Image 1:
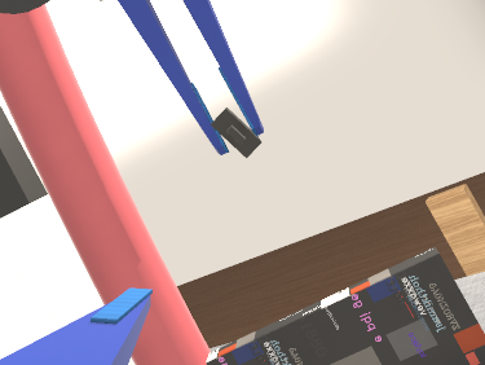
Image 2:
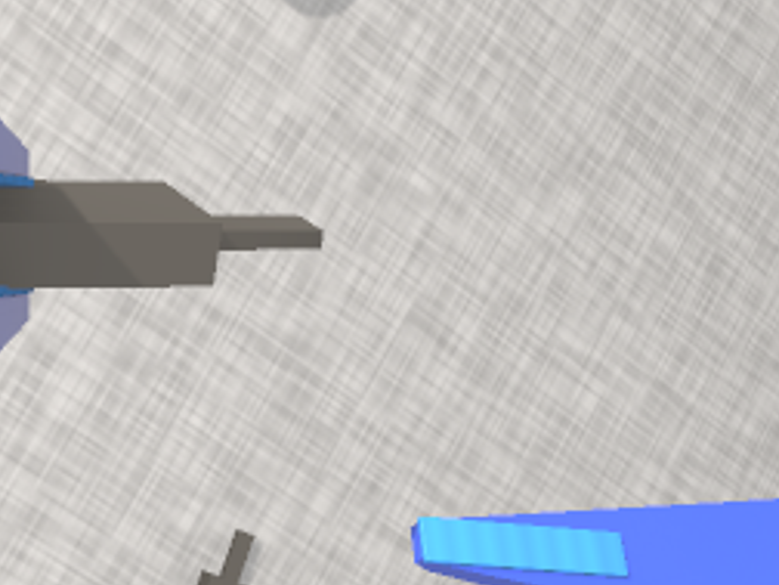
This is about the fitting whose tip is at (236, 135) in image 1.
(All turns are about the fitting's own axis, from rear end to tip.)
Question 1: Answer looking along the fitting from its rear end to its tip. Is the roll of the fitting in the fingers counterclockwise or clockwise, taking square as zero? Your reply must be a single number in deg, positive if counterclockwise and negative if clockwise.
-18
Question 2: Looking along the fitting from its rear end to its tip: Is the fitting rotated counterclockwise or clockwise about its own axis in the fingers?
clockwise
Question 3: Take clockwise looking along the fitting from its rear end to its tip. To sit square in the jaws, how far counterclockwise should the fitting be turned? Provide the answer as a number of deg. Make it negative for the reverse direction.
18
